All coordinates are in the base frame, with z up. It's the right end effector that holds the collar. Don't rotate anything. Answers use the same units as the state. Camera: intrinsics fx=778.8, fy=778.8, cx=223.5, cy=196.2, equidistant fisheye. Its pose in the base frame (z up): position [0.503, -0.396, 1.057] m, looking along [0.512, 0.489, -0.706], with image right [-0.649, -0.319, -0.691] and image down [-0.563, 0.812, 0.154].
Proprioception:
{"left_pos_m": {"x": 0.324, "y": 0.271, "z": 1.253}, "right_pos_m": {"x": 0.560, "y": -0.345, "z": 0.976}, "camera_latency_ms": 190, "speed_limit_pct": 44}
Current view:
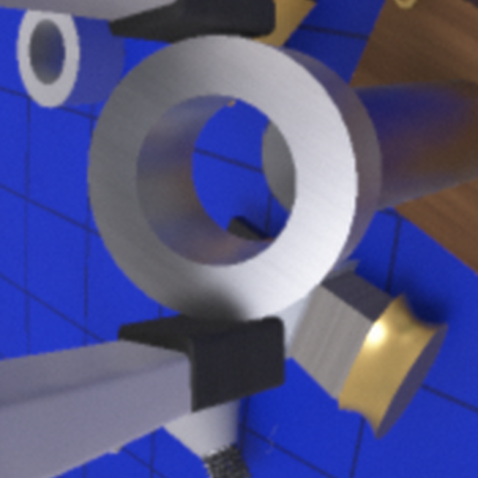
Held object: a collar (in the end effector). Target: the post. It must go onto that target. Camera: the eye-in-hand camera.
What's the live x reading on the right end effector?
0.560
